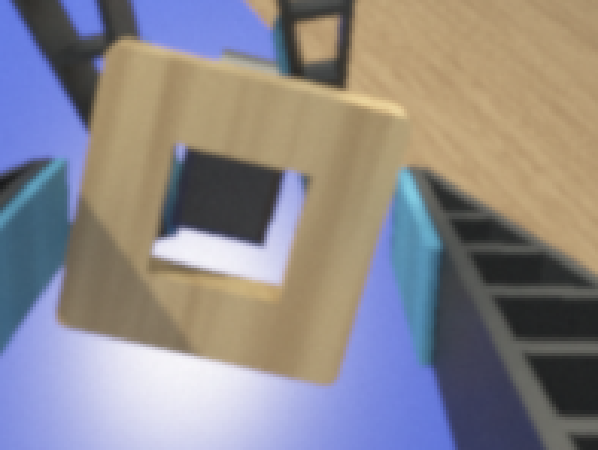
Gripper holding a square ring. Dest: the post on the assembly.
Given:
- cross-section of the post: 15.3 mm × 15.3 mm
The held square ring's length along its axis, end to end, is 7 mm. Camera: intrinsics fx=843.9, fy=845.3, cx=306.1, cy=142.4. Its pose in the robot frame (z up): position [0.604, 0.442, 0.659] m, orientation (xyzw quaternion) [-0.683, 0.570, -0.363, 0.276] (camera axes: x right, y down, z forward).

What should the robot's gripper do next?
It's lined up and straight, so push it straight on.

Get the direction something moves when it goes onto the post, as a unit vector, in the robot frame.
[0.93, 0.03, -0.37]

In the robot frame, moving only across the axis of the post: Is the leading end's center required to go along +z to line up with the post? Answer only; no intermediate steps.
yes

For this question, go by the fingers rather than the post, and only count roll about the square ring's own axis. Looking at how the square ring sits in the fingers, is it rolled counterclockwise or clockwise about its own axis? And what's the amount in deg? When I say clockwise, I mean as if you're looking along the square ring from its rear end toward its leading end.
clockwise, 13 degrees

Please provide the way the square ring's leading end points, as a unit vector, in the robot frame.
[0.93, 0.02, -0.37]
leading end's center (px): (231,209)
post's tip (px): (227,195)
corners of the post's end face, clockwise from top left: (196,148), (275,167), (256,241), (179,223)
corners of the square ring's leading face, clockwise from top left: (118,34), (409,107), (333,366), (64,305)
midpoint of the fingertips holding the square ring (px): (231,209)
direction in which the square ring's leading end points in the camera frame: [-0.01, -0.25, 0.97]
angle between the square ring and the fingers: 0 degrees
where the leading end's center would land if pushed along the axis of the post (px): (232,205)
